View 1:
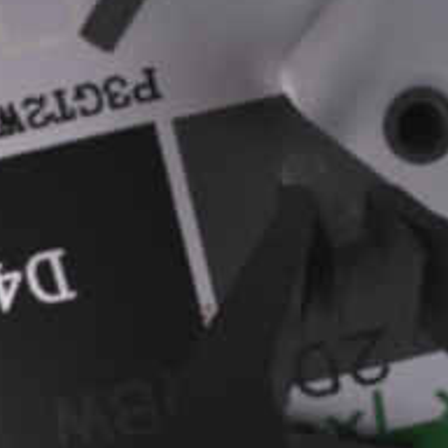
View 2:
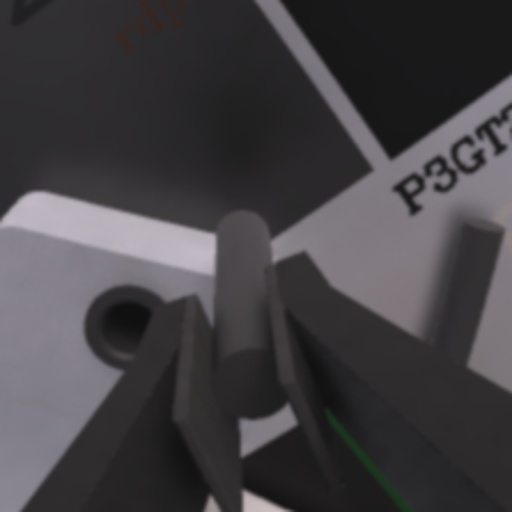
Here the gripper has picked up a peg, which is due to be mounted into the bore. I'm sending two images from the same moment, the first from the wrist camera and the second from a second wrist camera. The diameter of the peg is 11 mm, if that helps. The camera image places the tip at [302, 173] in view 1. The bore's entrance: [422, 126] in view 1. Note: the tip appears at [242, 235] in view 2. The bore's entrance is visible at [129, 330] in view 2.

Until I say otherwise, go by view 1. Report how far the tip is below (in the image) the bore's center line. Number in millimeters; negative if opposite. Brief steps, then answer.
Tip at [302, 173], bore at [422, 126]
Gap along the axis ≈ 2.0 mm
Pushed straight in, it lands at [301, 170]
Its miss has a component of 45.5 px toward the bottom of the picture
Scale that way ≈ 3.86 px/mm
Offset = 45.5 / 3.86 = 11.8 mm
So: +11.8

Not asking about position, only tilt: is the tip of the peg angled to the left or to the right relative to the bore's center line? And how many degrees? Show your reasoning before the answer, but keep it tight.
Tip at [302, 173]
50 mm back along its center line: [340, 240]
If it were straight, that would be at [340, 240]
The difference has a component of 0.0 px to the left
At about 5.01 px/mm, that's 0.0 / 5.01 = 0.0 mm
Its rear end leans asin(0.0 / 50) = 0° that way
So: 0°

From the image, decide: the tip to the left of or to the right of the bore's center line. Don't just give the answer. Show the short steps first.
Tip at [302, 173], bore at [422, 126]
Gap along the axis ≈ 2.0 mm
Pushed straight in, it lands at [301, 170]
Its miss has a component of 118.6 px to the left
Scale that way ≈ 3.83 px/mm
Offset = 118.6 / 3.83 = 31.0 mm
So: left
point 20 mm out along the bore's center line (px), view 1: [446, 144]
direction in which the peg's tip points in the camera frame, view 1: [0.00, -0.29, 0.96]
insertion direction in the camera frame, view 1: [0.00, -0.29, 0.96]
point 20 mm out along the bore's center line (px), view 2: [119, 371]
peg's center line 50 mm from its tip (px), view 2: [249, 336]
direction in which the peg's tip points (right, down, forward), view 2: [0.00, -0.17, 0.99]
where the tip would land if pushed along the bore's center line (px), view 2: [242, 232]

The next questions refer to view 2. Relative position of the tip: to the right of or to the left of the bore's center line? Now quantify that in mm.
right, 21.2 mm

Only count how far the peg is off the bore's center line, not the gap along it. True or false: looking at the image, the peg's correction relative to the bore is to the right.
False
